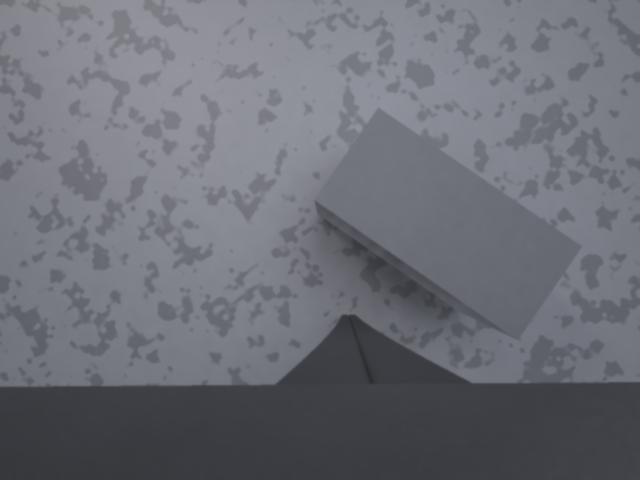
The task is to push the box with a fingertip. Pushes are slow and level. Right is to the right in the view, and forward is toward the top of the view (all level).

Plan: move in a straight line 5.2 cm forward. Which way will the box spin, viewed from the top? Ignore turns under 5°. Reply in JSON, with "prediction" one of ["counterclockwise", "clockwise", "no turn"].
{"prediction": "clockwise"}
